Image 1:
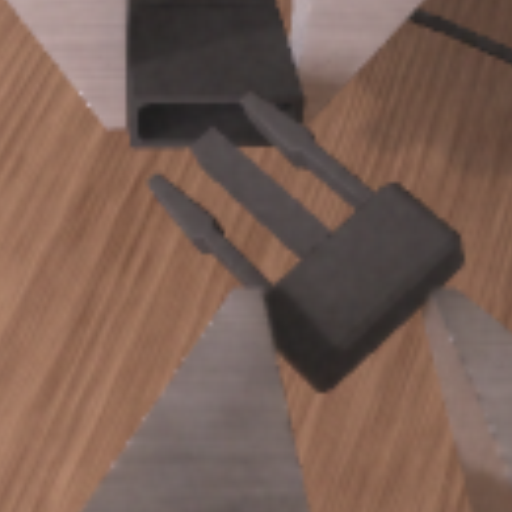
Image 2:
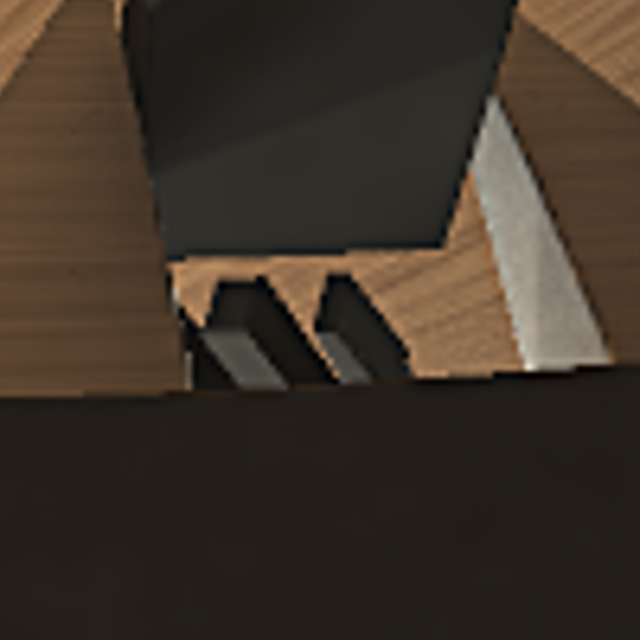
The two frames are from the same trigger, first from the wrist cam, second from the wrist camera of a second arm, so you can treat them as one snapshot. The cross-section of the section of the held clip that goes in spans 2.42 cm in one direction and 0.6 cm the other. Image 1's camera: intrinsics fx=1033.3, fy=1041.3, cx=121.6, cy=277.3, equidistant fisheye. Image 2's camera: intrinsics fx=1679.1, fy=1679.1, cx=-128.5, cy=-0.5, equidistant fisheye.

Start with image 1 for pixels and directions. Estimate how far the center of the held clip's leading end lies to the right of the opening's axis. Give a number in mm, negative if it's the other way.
-2.4

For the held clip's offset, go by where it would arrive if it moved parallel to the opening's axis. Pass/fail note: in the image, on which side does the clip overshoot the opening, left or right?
Left

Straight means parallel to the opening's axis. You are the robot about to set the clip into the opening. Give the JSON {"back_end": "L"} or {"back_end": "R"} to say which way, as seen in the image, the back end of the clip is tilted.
{"back_end": "R"}

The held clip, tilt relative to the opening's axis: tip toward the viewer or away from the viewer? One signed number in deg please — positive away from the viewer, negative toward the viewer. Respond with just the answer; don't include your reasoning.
-8

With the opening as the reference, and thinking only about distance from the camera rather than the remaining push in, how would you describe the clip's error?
Closer to the camera than the target

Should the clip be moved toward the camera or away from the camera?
away from the camera

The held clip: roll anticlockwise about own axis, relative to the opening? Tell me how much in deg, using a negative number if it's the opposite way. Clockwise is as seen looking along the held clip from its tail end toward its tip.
26

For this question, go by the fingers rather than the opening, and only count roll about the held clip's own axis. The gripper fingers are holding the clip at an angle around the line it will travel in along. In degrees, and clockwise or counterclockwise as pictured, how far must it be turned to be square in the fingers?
27 degrees, clockwise
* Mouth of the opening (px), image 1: (216, 122)
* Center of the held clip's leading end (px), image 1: (205, 146)
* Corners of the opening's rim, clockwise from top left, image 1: (138, 104), (296, 103), (291, 140), (137, 141)
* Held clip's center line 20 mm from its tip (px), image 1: (288, 221)
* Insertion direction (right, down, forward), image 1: [-0.03, -0.70, 0.71]
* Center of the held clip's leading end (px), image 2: (230, 303)
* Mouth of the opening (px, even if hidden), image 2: (274, 212)
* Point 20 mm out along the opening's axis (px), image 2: (239, 363)
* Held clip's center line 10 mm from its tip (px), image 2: (273, 359)
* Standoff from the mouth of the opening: 9.0 mm
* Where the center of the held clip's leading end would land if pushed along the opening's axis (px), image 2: (246, 231)
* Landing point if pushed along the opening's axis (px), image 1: (200, 111)
